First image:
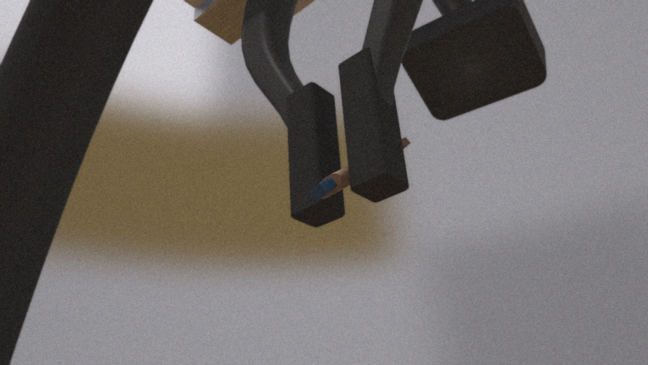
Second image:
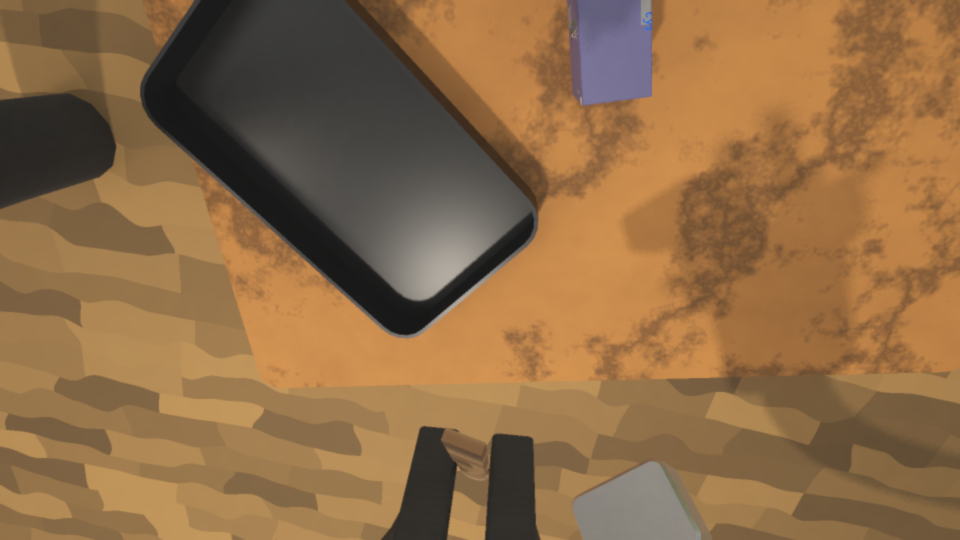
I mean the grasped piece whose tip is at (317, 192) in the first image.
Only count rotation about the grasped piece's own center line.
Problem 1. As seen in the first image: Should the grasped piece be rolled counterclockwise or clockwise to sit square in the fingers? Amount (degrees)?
15° clockwise
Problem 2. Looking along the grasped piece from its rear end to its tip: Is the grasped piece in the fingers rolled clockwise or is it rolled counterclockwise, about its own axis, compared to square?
Clockwise
